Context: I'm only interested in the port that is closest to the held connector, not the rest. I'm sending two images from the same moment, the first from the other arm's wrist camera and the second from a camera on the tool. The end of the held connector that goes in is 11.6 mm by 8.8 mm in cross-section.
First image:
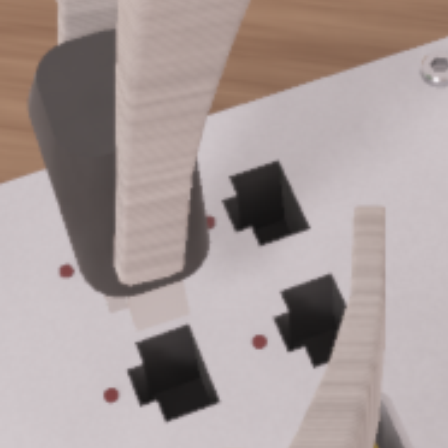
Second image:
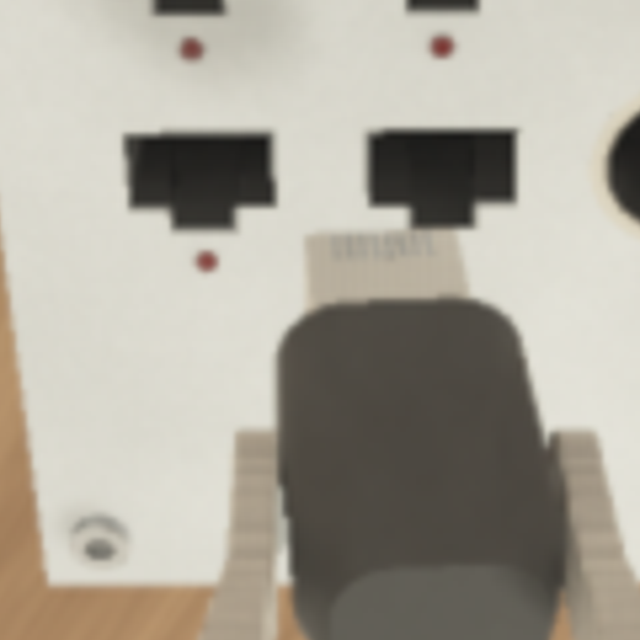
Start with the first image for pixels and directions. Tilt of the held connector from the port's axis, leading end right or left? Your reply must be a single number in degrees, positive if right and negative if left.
0

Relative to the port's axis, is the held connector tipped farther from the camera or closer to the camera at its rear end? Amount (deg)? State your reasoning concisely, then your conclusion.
If it were straight, the held connector would be seen about 32° from end-on
It's seen about 27° from end-on
Its rear end leans 32 - 27 = 5° closer to the camera, so its leading end points farther from the camera
Final answer: 5° closer

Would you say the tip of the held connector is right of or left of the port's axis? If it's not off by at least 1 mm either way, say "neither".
neither

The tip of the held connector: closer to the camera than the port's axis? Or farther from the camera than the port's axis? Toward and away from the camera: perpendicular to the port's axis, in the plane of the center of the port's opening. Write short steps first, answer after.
The first image: leading end at [149, 282], port at [177, 372]
The second image: leading end at [378, 265], port at [441, 168]
Let g be the gap along the axis, d the offset away from the first image's camera, and s the offset to the right in the first image
s ≈ -0.7 mm
In the first image it looks 11.3 mm out along the axis: 0.48 g + 0.88 d = 11.3
In the second image it looks 7.2 mm out along the axis: 0.5 g - 0.12 d - 0.86 s = 7.2
Solving: g = 14.4 mm, d = 5.0 mm
Final answer: Farther
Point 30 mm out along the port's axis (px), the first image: [146, 244]
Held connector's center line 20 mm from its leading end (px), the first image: [129, 202]
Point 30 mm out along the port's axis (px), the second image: [448, 382]
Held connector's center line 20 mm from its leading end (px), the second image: [404, 422]
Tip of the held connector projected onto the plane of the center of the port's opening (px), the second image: [379, 170]
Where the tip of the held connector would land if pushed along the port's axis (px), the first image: [163, 340]

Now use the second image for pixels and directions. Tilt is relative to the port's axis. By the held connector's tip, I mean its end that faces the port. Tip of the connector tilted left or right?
Left

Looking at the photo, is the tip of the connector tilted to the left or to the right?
To the left.
